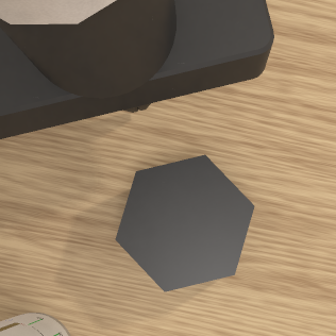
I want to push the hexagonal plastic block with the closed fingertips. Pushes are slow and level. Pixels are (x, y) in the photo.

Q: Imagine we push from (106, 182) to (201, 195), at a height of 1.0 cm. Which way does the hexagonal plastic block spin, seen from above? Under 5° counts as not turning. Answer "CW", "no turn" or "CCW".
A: CW
